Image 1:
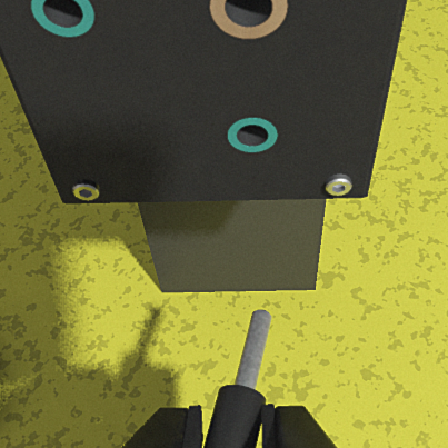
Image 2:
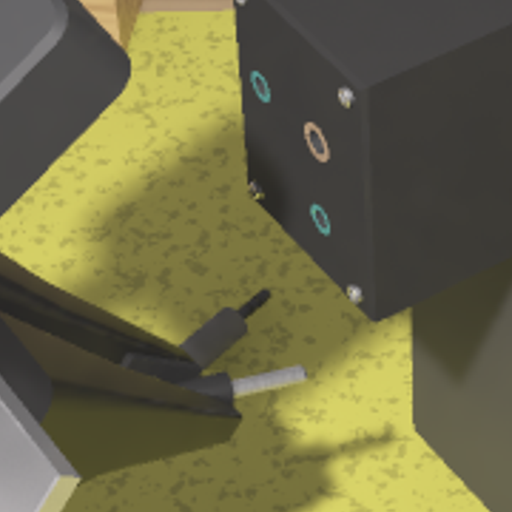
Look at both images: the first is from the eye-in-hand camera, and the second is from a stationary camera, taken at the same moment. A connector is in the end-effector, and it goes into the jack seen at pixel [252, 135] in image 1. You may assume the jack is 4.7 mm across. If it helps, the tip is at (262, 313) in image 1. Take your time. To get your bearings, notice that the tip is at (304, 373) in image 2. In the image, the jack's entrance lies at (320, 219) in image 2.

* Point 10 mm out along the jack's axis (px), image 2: (281, 237)
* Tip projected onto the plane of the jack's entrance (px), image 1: (261, 282)
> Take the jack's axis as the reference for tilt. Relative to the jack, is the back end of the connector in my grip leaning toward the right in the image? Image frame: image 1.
No
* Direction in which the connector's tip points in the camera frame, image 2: [0.91, -0.19, 0.36]
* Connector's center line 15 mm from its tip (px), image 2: (241, 387)
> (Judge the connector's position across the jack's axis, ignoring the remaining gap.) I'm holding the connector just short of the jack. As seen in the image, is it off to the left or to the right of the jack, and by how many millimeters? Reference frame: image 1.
To the right, 1.2 mm
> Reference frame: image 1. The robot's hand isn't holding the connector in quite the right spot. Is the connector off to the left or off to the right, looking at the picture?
It's off to the right.
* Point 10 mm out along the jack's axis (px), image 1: (253, 189)
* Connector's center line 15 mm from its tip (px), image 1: (245, 381)
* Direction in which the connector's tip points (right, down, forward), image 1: [0.21, -0.77, 0.60]
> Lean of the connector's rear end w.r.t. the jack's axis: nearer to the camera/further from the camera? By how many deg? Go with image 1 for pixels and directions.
5° nearer
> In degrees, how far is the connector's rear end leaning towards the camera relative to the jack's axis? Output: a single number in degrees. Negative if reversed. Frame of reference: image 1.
5
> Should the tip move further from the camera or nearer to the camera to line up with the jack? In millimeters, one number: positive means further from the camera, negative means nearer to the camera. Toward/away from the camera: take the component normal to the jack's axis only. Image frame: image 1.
-42.9
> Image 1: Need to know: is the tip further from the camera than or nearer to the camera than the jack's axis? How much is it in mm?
42.9 mm further
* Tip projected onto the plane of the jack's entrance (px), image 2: (330, 360)
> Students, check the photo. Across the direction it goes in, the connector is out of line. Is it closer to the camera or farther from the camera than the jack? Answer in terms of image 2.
Farther
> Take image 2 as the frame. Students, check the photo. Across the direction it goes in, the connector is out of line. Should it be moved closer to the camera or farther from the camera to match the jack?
Closer
